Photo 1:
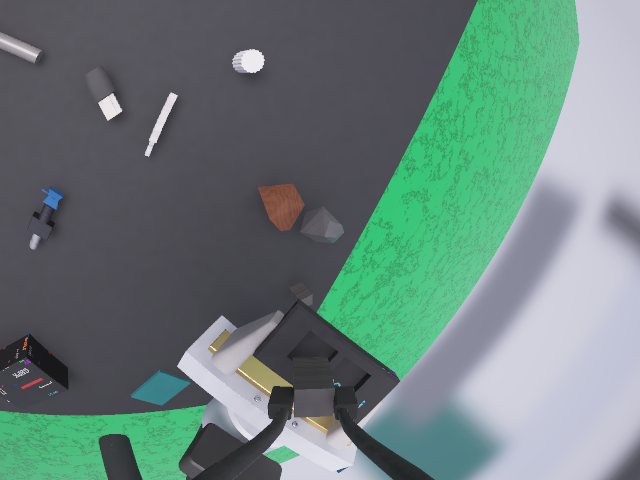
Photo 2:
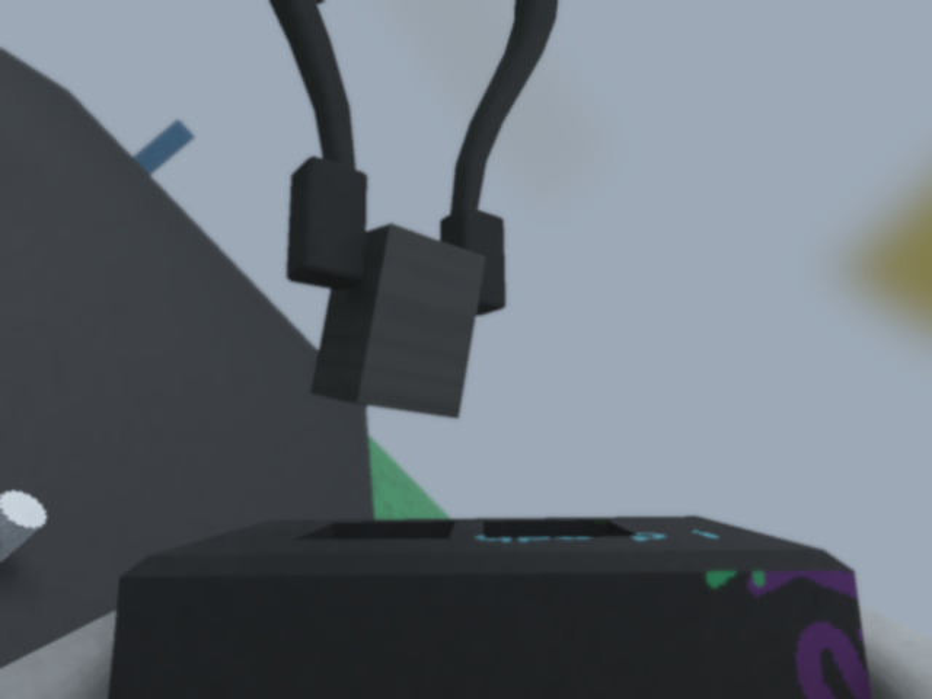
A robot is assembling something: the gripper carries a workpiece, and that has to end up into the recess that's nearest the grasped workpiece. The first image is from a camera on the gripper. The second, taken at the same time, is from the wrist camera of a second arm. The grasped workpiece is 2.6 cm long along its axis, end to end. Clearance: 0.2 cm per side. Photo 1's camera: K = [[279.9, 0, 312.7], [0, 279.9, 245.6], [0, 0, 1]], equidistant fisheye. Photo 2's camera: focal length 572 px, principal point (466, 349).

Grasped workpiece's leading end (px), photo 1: (309, 370)
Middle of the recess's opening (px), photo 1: (312, 354)
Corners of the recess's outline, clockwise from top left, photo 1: (310, 330), (338, 352), (315, 377), (286, 356)
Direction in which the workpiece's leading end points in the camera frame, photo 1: [-0.08, -0.18, 0.98]
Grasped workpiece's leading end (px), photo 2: (382, 406)
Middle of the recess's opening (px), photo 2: (384, 529)
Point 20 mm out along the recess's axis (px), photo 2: (385, 403)
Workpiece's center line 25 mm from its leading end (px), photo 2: (409, 256)
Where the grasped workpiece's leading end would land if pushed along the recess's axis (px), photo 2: (381, 531)
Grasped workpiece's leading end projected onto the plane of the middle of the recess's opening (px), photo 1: (310, 357)

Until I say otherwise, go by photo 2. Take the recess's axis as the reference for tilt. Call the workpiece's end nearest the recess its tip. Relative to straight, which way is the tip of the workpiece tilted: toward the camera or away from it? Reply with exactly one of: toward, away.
away

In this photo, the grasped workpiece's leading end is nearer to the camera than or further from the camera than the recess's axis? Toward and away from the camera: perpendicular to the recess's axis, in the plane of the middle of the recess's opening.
Nearer

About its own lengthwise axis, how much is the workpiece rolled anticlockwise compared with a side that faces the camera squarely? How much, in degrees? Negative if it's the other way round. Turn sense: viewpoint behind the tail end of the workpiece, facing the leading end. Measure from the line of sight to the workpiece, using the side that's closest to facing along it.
+28.6

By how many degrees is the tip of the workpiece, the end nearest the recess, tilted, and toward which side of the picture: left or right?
9.3° to the left

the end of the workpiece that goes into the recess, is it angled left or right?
left

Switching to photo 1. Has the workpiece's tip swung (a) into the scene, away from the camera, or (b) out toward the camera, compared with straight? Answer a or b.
b

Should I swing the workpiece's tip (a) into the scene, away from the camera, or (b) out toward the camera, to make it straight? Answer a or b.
a
